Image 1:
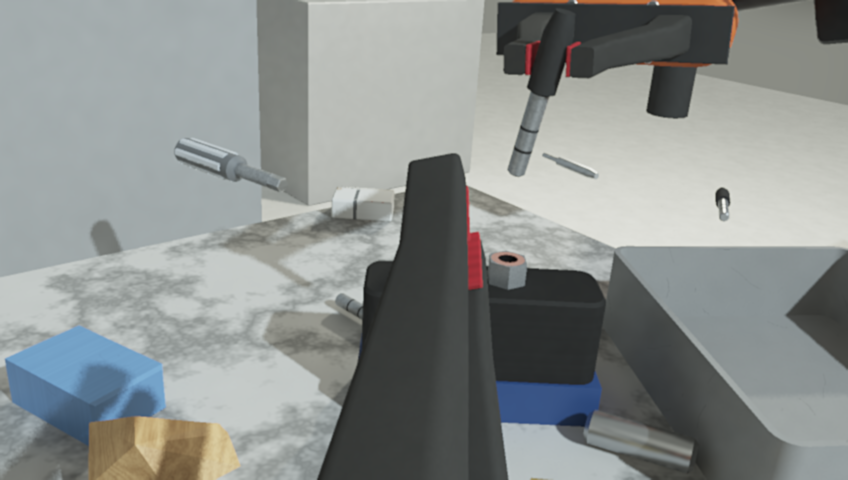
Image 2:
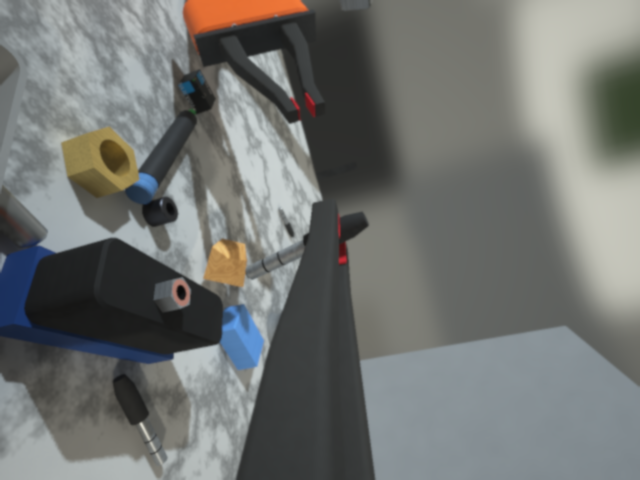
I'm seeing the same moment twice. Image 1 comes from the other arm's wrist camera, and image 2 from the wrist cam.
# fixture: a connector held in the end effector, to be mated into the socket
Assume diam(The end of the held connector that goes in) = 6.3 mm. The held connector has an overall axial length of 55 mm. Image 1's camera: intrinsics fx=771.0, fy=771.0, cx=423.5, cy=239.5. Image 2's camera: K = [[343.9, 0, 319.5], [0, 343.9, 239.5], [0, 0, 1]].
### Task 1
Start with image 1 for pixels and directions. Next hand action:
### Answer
Swing the connector's tail end 10° left and 6° away from the camera, pivoting on its leading end. Shift the connector 0.001 m right and 0.002 m away from the camera. Then guide it straight in.
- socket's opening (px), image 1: (508, 258)
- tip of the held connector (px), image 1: (515, 174)
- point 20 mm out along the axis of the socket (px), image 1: (513, 205)
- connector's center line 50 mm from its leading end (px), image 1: (560, 28)
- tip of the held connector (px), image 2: (248, 273)
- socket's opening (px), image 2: (181, 292)
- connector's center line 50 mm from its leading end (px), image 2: (353, 224)
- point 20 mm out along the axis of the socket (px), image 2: (221, 283)
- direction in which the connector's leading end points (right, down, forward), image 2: [-0.87, 0.41, 0.27]
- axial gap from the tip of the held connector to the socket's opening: 0.032 m
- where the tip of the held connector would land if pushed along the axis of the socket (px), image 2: (182, 289)
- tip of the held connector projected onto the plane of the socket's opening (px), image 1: (506, 260)

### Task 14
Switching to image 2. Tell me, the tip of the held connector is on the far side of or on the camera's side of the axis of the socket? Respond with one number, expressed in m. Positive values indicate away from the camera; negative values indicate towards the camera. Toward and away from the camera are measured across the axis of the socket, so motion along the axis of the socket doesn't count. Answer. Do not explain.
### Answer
0.002

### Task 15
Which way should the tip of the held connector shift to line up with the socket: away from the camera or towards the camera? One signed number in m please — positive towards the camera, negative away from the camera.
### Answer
0.002

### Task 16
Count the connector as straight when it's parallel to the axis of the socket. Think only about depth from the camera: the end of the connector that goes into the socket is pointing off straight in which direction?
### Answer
Away from the camera

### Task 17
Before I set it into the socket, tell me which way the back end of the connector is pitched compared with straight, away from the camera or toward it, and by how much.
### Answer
Toward the camera by 5°
